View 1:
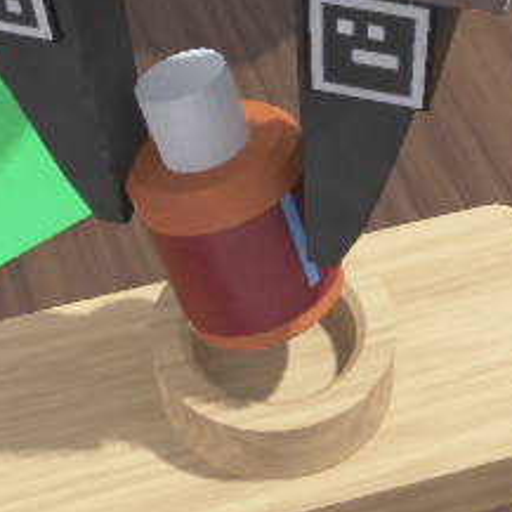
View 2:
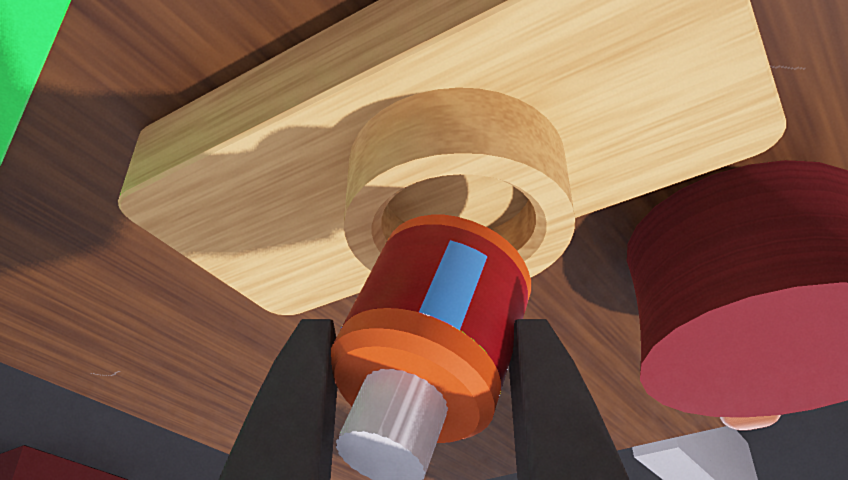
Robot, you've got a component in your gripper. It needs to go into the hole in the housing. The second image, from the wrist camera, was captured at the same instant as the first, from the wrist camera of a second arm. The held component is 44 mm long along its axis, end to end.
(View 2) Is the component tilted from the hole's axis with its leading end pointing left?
no
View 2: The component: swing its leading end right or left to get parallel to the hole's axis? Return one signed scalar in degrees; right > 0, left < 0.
-17.6
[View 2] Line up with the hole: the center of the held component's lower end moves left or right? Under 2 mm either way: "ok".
ok
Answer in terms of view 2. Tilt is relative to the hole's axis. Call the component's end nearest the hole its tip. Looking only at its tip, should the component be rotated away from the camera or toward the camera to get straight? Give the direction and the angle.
Toward the camera, 10.3°
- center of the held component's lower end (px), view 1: (268,302)
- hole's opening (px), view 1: (272,327)
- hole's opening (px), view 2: (458,232)
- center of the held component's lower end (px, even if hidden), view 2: (459,266)
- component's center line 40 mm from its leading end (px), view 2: (388,438)
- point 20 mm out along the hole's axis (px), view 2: (461,318)
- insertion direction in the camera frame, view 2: [0.00, -0.80, 0.60]
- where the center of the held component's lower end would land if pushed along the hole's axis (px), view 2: (457,234)
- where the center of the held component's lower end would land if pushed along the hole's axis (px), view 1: (271,329)
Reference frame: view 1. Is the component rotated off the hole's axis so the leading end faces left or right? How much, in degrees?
right, 14.0°
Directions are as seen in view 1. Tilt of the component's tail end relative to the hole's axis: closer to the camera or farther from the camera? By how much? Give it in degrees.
farther, 14.9°
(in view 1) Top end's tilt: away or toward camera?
away
